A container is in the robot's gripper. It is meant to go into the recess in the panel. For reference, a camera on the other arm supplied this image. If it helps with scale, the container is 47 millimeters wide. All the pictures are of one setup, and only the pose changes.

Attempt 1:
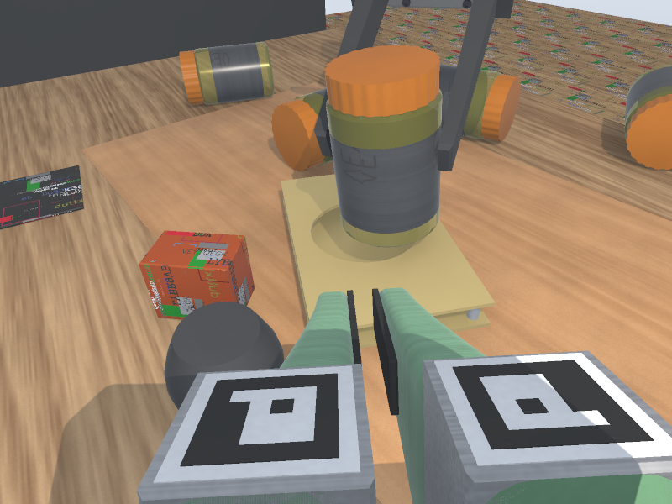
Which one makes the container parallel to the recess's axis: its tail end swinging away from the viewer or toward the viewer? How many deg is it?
2° away
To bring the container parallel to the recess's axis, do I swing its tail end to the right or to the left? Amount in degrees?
4° right
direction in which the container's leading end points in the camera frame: [0.12, 0.77, 0.62]
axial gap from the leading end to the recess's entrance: 8.5 mm

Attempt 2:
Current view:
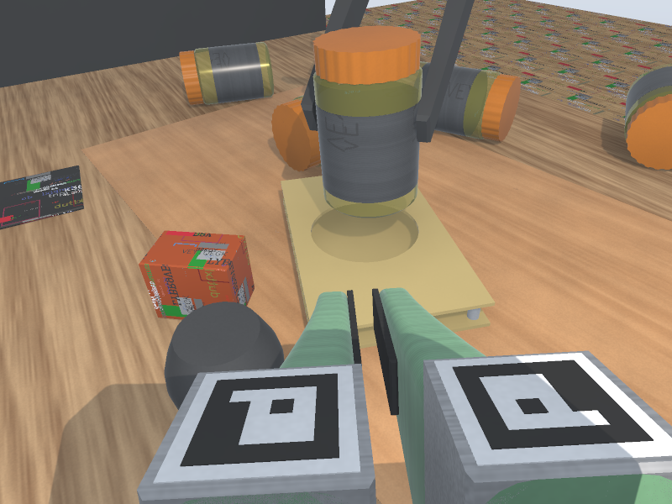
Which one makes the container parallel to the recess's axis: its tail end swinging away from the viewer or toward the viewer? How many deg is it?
0°
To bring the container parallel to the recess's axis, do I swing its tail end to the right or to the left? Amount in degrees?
2° right
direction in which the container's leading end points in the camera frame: [0.07, 0.80, 0.59]
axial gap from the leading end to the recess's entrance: 13.2 mm

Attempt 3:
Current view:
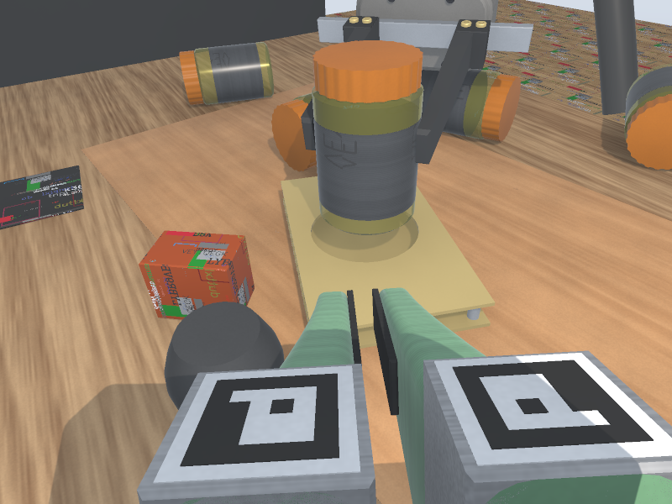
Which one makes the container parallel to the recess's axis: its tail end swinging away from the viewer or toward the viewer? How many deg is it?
0°
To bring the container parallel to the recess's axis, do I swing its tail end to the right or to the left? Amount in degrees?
0°
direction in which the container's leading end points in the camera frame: [0.04, 0.80, 0.60]
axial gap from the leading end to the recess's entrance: 8.9 mm

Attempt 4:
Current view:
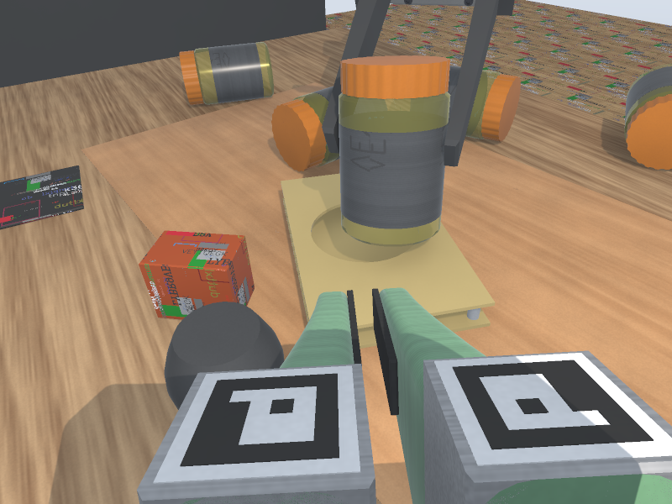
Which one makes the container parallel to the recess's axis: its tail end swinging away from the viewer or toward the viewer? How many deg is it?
11° toward
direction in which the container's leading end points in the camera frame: [0.03, 0.90, 0.44]
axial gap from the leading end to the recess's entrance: 7.3 mm

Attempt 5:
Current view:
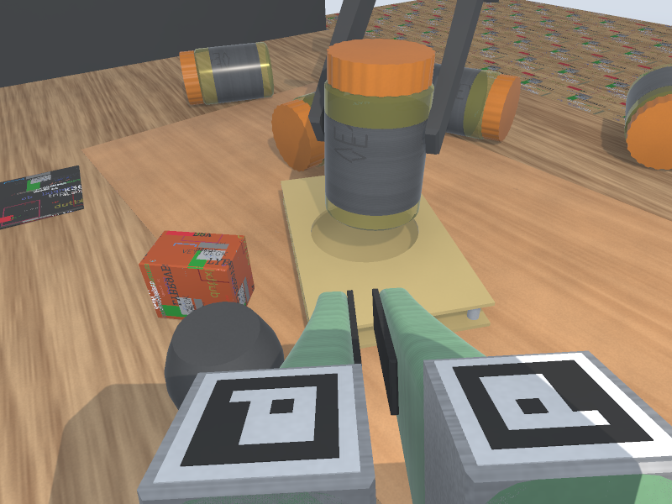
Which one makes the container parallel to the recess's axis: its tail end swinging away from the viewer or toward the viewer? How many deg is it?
2° toward
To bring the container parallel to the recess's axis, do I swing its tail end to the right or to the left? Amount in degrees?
2° left
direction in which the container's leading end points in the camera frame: [0.00, 0.82, 0.58]
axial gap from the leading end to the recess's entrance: 9.2 mm

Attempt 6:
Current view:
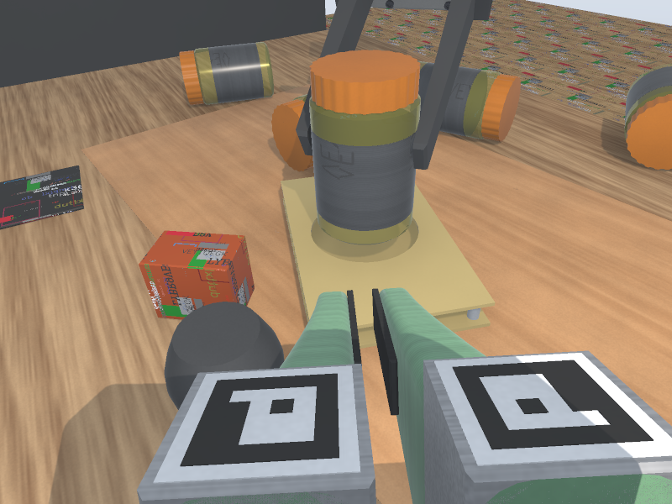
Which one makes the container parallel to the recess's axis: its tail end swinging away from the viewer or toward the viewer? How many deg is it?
0°
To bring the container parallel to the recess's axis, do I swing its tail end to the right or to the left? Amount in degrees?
0°
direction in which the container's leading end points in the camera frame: [0.04, 0.80, 0.60]
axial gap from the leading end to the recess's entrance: 5.7 mm

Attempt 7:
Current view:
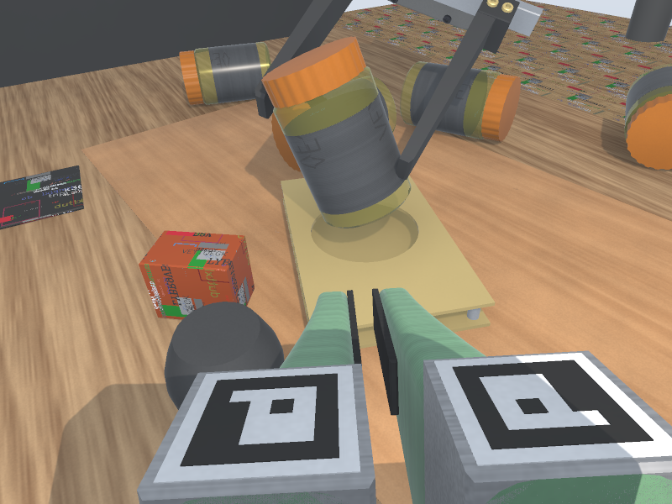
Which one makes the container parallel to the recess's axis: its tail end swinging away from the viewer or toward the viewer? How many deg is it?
5° toward
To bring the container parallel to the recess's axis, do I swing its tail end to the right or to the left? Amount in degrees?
20° right
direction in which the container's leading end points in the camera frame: [0.38, 0.80, 0.47]
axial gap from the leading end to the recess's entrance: 9.8 mm

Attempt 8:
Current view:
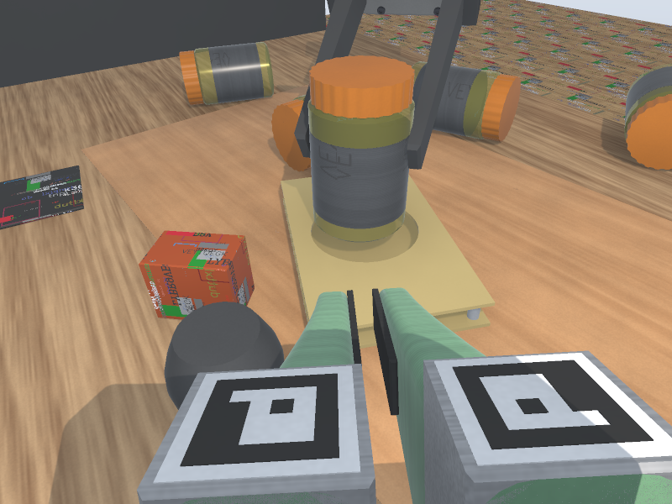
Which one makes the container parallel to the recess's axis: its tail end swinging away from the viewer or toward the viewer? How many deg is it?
0°
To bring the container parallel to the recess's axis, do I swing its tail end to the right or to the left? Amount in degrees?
1° left
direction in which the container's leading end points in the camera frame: [0.02, 0.79, 0.61]
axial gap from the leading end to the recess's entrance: 1.1 mm
